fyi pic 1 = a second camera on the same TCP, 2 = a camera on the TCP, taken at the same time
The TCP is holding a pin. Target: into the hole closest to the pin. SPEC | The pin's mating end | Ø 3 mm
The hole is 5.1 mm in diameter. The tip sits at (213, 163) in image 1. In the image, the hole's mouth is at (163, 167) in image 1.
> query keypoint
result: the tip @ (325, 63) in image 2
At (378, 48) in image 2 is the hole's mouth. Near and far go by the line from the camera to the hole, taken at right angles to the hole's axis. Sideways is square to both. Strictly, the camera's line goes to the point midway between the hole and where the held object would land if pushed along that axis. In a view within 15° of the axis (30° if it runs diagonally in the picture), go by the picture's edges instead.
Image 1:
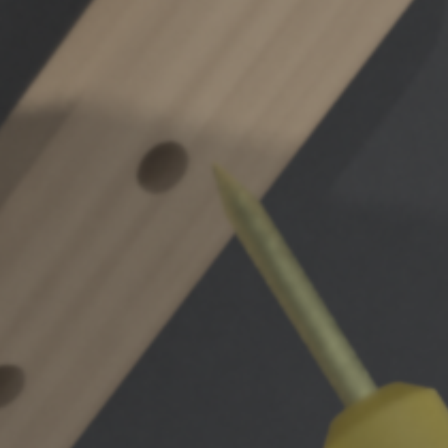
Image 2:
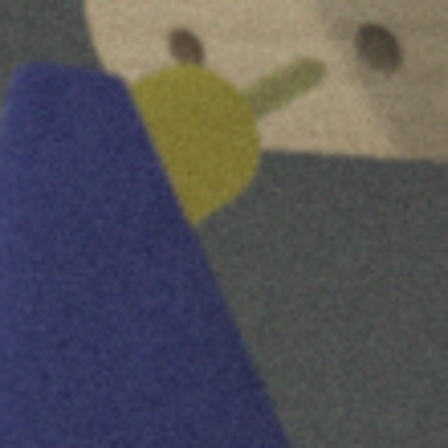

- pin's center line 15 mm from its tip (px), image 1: (306, 311)
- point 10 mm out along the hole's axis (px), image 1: (235, 231)
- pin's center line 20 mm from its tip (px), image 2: (229, 115)
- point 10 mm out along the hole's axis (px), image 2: (311, 99)
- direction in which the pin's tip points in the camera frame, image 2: [0.54, -0.14, 0.83]
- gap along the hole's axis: 4 mm
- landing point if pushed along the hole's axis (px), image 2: (349, 45)
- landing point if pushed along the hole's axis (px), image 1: (187, 140)
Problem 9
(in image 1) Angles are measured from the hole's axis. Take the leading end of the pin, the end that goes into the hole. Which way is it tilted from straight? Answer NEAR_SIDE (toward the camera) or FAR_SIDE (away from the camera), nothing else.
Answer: NEAR_SIDE
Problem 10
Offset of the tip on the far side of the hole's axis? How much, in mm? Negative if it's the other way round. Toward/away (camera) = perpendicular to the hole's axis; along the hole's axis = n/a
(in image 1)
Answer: 0
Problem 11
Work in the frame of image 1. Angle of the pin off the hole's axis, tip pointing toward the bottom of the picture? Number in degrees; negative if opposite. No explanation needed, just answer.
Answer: -16
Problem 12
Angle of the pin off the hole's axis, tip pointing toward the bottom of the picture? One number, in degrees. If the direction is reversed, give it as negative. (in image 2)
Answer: 3
